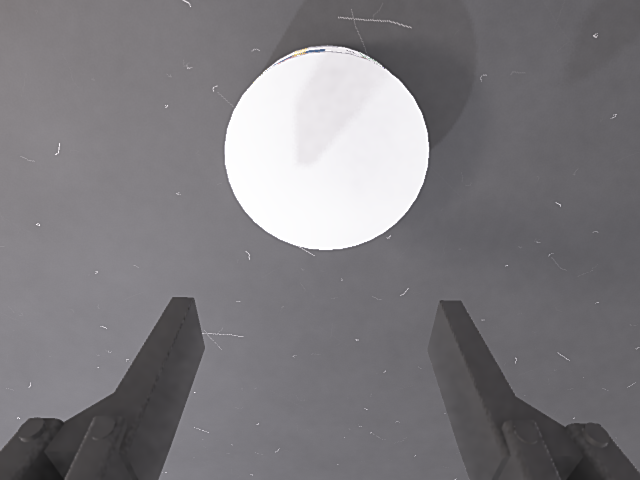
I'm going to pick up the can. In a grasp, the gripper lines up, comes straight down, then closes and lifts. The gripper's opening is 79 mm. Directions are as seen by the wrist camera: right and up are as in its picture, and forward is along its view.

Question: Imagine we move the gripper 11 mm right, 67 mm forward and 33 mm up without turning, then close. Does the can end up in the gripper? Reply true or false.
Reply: false
